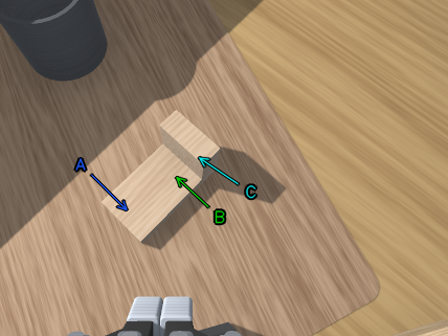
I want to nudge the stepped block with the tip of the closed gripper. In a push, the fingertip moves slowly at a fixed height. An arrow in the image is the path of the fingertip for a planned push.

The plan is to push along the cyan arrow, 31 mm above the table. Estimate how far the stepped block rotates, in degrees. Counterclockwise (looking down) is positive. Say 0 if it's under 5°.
20
